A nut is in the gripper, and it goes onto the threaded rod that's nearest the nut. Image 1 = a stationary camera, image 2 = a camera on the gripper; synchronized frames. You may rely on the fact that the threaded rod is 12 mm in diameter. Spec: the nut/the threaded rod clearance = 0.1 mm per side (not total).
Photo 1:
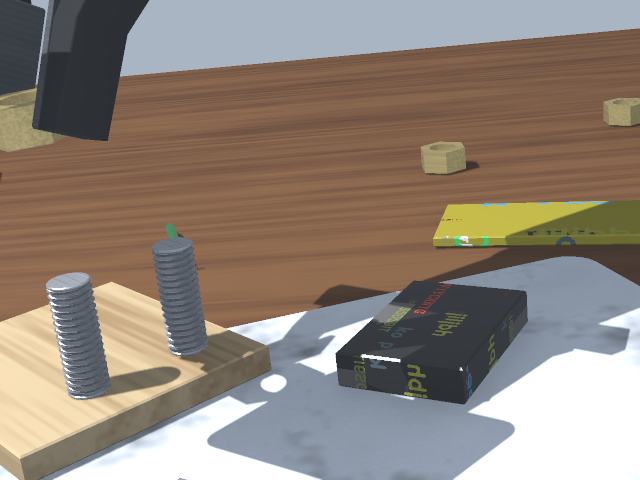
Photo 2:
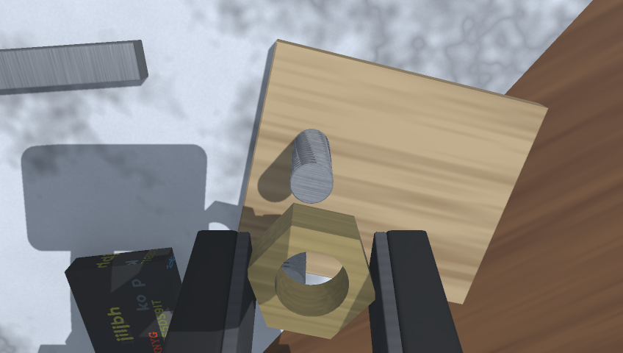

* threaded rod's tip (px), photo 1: (67, 280)
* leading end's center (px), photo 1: (32, 138)
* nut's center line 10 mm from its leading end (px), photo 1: (22, 99)
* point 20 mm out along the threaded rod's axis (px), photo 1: (53, 207)
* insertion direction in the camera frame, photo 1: [0.10, 0.94, 0.32]
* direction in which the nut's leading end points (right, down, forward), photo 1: [0.14, 0.92, 0.37]
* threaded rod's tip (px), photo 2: (311, 184)
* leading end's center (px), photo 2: (311, 255)
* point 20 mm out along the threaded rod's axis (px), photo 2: (311, 219)
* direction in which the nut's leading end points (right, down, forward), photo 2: [0.00, -0.32, 0.95]
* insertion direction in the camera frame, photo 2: [0.00, -0.38, 0.92]
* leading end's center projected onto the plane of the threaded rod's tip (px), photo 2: (311, 177)
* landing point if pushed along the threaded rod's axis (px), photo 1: (61, 282)
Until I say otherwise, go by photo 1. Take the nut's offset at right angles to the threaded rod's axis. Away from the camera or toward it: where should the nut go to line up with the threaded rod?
Away from it
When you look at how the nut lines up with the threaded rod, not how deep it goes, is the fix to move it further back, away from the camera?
Yes
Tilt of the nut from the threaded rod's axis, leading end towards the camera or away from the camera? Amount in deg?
away, 2°
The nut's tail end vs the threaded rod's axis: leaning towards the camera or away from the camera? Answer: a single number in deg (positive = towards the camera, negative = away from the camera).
2
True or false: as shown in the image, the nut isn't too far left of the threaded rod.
False
